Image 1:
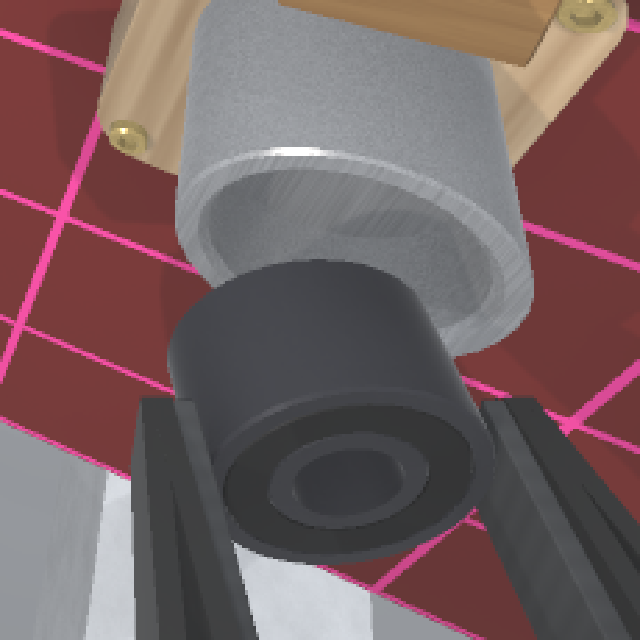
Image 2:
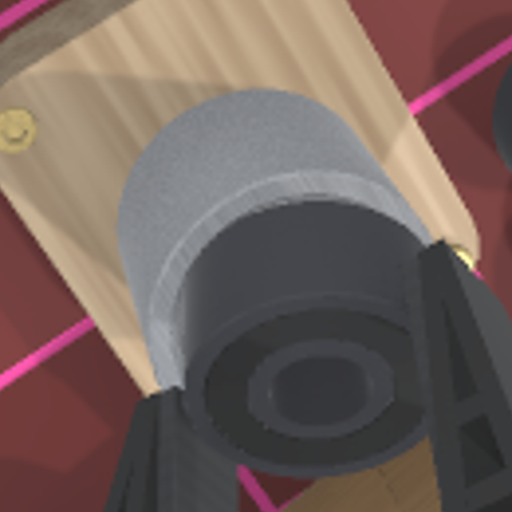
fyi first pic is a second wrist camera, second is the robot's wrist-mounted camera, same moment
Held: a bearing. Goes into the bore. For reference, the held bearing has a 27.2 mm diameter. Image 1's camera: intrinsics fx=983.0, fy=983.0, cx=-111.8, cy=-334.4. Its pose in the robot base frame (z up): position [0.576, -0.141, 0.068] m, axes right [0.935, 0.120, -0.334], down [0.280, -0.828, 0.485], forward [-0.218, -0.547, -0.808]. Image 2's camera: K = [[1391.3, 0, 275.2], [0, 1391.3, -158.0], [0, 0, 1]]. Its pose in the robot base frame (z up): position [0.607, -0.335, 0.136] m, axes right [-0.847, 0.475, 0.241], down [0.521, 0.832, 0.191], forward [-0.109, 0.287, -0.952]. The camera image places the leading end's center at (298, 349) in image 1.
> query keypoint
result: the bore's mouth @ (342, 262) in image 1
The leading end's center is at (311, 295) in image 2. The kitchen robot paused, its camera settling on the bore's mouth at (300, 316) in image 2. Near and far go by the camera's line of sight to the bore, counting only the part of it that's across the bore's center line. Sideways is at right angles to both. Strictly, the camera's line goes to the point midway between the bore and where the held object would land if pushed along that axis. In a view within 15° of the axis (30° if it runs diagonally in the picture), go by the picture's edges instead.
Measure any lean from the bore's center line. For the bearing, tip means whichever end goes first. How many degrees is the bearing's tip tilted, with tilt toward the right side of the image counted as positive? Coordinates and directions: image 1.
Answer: -21°
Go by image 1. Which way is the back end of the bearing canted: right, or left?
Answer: It's canted right.
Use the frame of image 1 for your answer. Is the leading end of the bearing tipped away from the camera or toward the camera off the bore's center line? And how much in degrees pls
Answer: away, 4°
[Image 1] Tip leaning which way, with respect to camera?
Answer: Away from the camera.
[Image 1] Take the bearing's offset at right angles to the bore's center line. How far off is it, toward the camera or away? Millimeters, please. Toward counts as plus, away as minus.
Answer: -5 mm
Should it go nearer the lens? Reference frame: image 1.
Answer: Yes
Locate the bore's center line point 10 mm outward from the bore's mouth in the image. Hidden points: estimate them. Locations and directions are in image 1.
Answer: (347, 362)
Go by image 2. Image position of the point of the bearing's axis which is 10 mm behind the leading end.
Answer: (318, 373)
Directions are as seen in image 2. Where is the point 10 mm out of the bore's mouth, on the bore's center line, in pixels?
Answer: (325, 365)
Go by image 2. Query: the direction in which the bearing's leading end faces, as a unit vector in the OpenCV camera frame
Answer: [-0.05, -0.50, 0.87]
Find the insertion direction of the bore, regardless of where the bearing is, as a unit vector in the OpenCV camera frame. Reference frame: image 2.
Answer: [-0.24, -0.19, 0.95]
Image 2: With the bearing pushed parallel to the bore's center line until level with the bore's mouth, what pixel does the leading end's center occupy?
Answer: (294, 263)
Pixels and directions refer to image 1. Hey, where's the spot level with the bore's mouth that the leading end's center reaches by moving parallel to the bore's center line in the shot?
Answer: (297, 280)
